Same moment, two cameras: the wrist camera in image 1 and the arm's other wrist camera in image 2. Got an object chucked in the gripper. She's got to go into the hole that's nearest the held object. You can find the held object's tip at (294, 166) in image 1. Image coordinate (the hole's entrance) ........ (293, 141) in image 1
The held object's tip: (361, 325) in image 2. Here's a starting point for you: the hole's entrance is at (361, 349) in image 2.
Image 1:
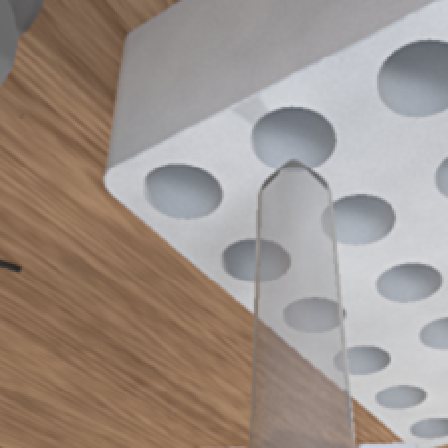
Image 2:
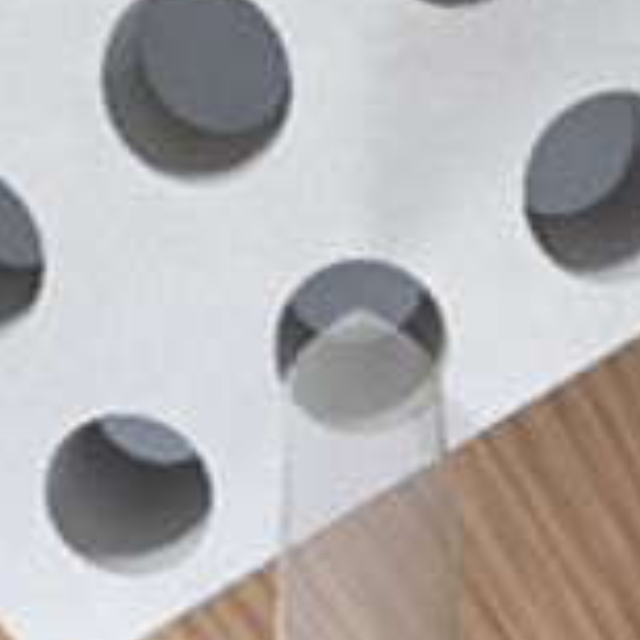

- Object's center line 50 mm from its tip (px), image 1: (297, 288)
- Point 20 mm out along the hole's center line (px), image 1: (293, 201)
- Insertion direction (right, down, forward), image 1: [-0.02, -0.88, 0.47]
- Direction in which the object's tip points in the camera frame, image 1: [-0.03, -0.72, 0.70]
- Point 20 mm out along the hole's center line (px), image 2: (365, 392)
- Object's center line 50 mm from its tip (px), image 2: (368, 582)
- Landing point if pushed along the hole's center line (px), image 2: (360, 316)
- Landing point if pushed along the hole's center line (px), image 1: (293, 153)
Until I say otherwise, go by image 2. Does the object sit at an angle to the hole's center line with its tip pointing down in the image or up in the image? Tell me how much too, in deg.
Up, 16°
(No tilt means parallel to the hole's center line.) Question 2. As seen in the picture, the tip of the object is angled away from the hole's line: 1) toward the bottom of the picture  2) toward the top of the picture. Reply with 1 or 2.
2
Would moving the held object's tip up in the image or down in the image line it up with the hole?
Down
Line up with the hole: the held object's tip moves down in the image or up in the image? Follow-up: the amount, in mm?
Down, 4.0 mm
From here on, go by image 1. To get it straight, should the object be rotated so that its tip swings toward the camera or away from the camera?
Toward the camera
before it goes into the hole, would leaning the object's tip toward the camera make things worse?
no
